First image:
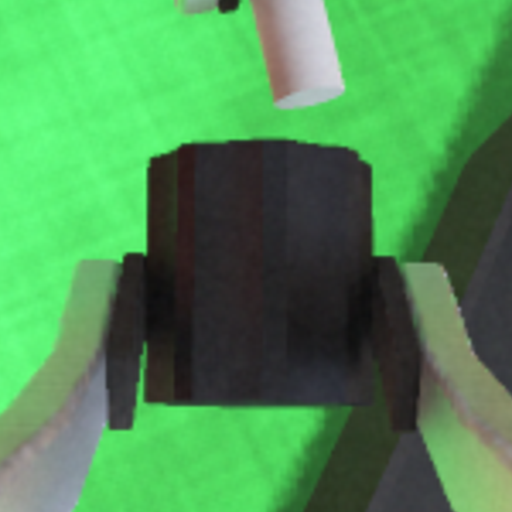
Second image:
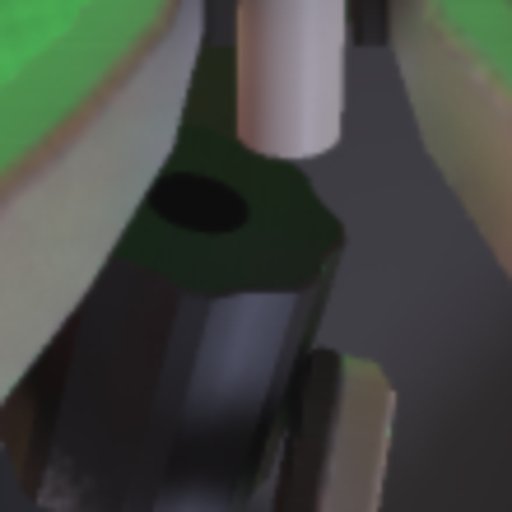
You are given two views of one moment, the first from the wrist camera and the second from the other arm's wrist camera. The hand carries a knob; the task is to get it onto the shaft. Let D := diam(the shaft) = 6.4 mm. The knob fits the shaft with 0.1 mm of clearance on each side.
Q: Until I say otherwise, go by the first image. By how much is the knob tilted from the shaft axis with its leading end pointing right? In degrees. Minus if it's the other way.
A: 12.6
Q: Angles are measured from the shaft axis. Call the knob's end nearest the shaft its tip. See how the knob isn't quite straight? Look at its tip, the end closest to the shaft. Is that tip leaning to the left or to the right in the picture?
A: Right
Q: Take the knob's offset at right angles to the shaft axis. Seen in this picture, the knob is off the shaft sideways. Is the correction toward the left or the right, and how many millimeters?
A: Toward the right, 5.4 mm
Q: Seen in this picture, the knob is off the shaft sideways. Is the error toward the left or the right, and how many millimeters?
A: Toward the left, 5.4 mm
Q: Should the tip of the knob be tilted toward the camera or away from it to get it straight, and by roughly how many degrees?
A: Toward the camera, 1.6°
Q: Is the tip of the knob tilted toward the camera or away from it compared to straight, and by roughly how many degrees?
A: Away from the camera, 1.6°
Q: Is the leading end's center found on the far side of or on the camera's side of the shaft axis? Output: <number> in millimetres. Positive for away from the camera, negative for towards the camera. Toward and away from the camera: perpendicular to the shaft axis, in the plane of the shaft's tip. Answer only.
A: -1.6
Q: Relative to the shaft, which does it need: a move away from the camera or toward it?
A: away
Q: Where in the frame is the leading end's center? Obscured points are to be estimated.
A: (260, 161)
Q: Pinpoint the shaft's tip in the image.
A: (309, 97)
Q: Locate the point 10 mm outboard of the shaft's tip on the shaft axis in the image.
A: (335, 207)
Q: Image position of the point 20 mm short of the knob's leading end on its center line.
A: (258, 394)
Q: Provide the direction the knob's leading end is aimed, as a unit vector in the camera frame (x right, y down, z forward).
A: [0.01, -1.00, 0.10]
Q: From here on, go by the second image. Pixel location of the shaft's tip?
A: (288, 130)
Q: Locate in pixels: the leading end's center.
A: (197, 202)
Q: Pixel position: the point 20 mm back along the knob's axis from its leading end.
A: (134, 437)
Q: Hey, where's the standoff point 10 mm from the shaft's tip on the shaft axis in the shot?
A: (285, 263)
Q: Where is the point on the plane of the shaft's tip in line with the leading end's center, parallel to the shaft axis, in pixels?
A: (197, 135)
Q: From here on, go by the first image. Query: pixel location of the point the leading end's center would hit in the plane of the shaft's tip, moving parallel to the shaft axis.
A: (248, 107)
